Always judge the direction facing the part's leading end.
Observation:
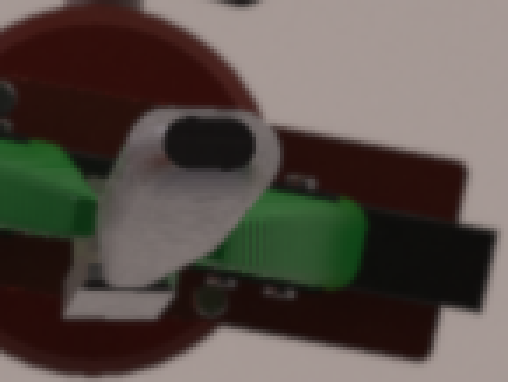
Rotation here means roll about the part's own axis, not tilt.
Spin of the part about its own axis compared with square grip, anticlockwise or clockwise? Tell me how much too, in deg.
8.4° anticlockwise
